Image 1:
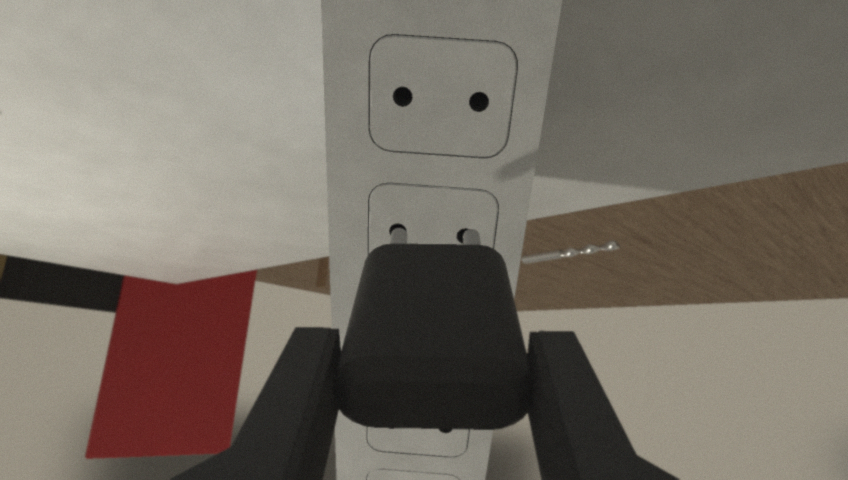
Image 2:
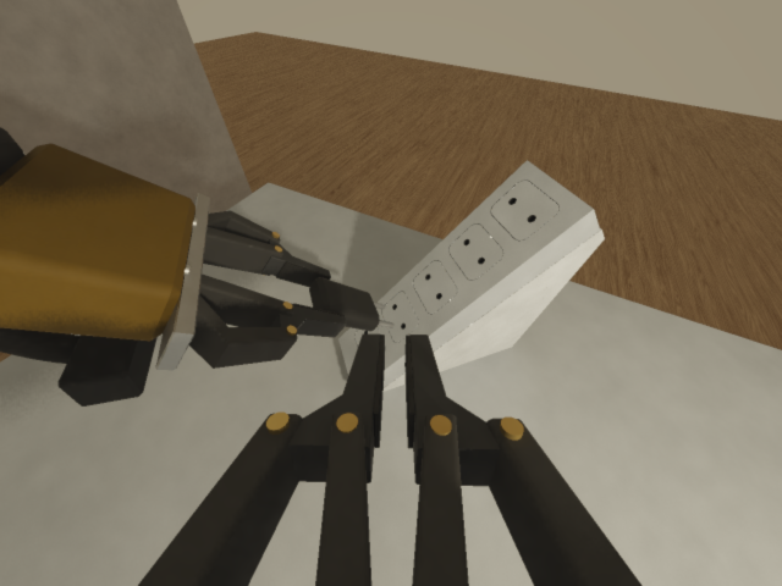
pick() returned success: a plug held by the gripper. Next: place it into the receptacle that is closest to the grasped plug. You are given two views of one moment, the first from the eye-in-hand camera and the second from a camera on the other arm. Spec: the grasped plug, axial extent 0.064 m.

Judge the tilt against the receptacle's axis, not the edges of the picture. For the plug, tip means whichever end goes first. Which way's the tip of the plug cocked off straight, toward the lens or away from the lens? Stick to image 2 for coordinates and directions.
Toward
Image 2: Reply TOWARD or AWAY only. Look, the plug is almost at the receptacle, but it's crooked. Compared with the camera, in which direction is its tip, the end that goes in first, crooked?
TOWARD
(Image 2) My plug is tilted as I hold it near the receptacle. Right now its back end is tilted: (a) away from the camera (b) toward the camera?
a
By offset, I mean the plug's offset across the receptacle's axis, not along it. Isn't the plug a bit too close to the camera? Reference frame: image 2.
No
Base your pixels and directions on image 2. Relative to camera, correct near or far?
Near
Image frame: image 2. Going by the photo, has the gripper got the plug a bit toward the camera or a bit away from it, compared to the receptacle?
A bit away from the camera, 3.4 mm.
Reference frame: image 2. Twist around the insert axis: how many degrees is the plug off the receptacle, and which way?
3.1°, counterclockwise
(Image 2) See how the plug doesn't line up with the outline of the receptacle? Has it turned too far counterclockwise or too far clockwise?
counterclockwise
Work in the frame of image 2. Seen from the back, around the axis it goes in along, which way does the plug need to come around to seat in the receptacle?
Clockwise
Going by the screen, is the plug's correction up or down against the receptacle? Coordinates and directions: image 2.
The correction is up on the screen.
